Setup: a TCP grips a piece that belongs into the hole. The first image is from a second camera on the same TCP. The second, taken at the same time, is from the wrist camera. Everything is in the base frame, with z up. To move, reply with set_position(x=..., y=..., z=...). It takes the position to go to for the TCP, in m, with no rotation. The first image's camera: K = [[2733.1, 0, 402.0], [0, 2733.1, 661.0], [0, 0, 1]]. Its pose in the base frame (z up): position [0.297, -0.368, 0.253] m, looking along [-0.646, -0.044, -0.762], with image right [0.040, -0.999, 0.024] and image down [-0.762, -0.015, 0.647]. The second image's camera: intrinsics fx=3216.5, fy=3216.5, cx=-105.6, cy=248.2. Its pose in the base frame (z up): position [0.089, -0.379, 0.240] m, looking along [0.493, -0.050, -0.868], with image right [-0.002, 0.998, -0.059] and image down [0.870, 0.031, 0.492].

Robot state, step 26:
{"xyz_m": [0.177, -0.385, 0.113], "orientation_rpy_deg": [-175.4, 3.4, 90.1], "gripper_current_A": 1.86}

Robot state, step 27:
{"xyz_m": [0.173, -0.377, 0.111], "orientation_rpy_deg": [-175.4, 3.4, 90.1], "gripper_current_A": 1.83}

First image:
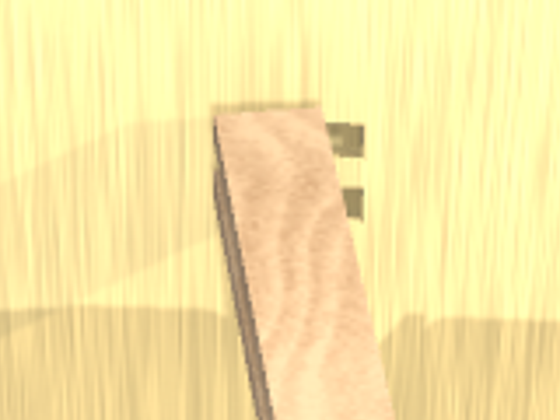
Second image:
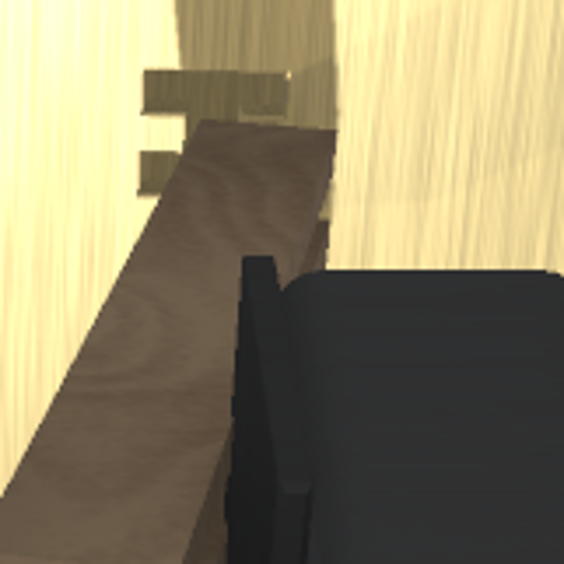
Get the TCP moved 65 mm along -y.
set_position(x=0.173, y=-0.442, z=0.111)

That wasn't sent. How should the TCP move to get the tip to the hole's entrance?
set_position(x=0.170, y=-0.380, z=0.109)
